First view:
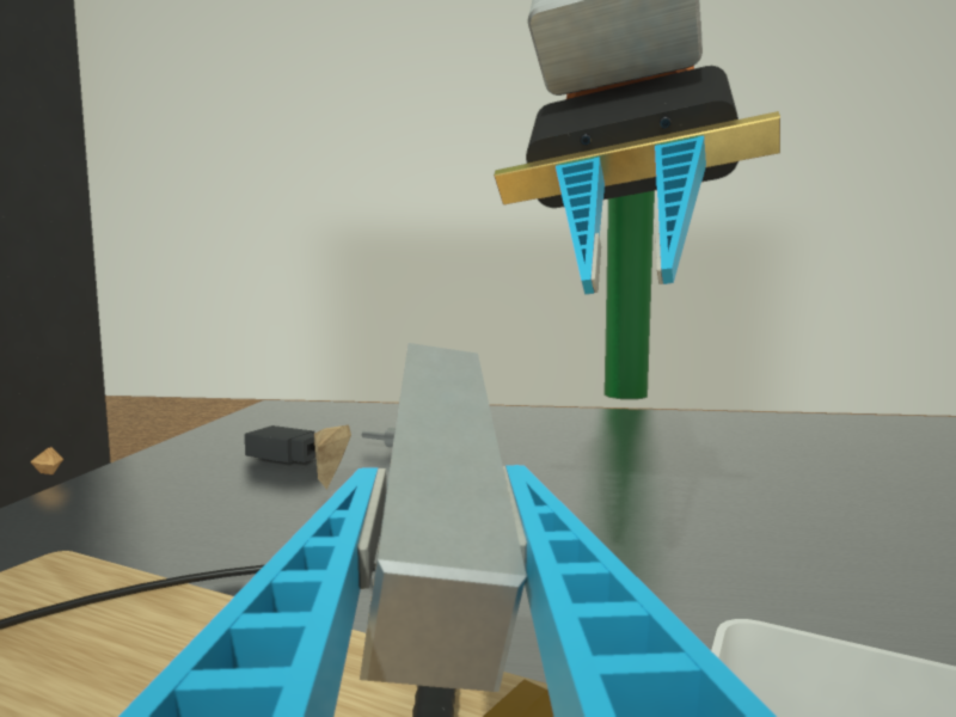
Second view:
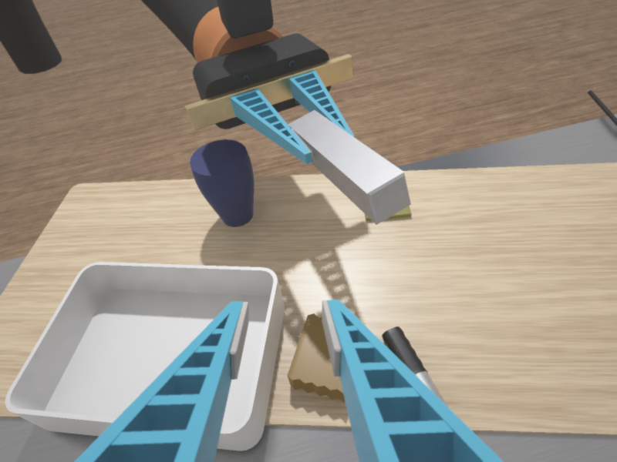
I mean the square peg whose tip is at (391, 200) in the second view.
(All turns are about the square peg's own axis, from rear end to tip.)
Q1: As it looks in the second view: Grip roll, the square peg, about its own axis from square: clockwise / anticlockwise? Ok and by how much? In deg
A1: 10° anticlockwise
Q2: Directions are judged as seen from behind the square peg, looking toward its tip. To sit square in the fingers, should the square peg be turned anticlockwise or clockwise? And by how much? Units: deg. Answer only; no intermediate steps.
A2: 10° anticlockwise
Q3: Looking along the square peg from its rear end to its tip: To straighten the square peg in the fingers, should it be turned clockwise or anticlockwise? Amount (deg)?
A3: 10° anticlockwise
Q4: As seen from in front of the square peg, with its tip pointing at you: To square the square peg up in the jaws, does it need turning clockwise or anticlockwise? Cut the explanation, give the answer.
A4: Clockwise
